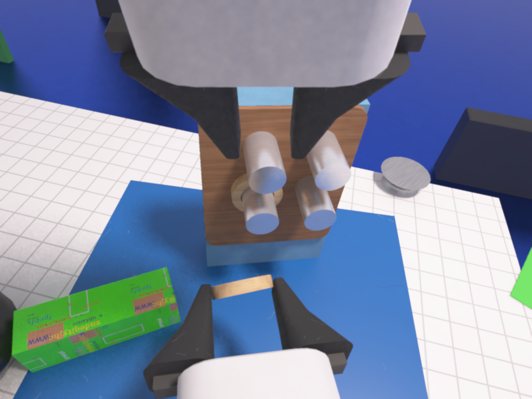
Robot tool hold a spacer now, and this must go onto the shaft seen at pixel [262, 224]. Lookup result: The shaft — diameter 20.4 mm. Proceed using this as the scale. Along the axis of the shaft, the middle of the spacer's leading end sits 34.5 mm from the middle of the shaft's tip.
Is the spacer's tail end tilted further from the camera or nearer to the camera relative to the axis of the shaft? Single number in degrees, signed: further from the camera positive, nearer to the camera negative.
28

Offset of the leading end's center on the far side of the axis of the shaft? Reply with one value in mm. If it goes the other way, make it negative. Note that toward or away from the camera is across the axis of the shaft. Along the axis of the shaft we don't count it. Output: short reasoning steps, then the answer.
Leading end at (240, 281), shaft at (262, 224)
Gap along the axis ≈ 34.5 mm
Pushed straight on, it lands at (235, 231)
Its miss has a component of 3.1 px further from the camera
Scale that way ≈ 1.01 px/mm
Offset = 3.1 / 1.01 = 3.1 mm
Answer: 3.1
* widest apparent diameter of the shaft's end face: 33 px
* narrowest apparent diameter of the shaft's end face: 21 px
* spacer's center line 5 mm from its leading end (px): (242, 290)
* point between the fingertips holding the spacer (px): (242, 288)
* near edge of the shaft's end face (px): (261, 213)
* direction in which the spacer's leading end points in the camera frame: [-0.21, -0.95, 0.23]
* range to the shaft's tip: 21.9 cm
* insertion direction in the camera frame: [-0.15, -0.73, 0.67]
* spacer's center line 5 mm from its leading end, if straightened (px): (241, 289)
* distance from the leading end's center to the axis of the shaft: 17.4 mm
